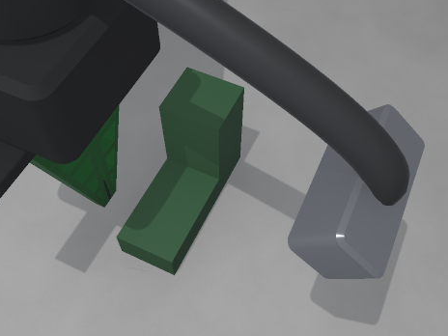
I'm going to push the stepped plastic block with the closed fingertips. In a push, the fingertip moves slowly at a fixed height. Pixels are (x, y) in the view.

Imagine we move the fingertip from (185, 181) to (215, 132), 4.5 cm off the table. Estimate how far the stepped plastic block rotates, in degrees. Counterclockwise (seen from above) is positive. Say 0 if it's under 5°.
14
